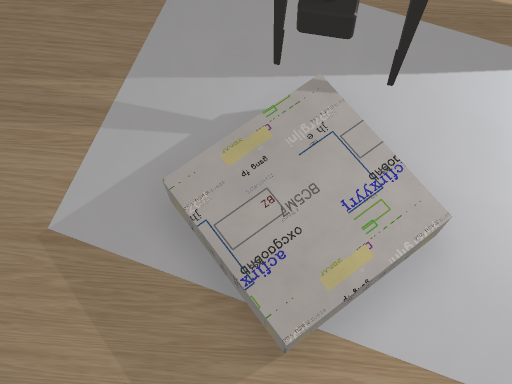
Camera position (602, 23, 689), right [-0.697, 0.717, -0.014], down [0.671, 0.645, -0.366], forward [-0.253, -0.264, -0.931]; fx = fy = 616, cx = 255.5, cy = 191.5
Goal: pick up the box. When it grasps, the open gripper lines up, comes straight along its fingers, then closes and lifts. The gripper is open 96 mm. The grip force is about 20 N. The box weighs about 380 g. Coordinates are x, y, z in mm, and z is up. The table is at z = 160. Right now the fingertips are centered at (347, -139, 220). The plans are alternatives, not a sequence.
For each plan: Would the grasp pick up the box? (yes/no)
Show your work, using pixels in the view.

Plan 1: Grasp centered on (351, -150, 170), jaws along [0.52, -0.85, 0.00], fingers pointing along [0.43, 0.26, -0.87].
Open fingertips: (268, 89) and (366, 107)
Their height above the table: 10 mm
Way in: clear.
The fingers overlap it by 3 mm from their tips.
They meet a corner or a slope.
That's too steep for friction to hold.
Answer: no

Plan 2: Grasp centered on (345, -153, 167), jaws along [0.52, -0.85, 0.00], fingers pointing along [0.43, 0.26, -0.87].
Open fingertips: (269, 84) and (367, 102)
Their height above the table: 7 mm
Way in: clear.
Between the pads: nothing. They close 6 mm to the side of it.
Answer: no
